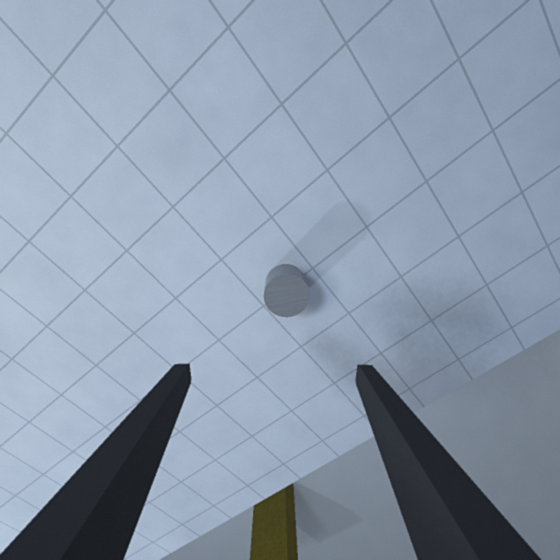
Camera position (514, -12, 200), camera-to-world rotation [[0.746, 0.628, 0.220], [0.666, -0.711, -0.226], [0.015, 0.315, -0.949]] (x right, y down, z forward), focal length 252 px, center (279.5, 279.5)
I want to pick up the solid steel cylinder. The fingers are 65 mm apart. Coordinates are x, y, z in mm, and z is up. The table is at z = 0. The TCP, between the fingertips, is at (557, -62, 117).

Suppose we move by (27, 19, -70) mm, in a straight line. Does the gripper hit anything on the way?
No

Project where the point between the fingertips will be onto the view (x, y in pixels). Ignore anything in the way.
(324, 306)

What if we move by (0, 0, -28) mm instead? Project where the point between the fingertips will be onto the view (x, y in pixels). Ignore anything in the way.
(274, 334)

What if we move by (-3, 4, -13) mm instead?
(274, 343)
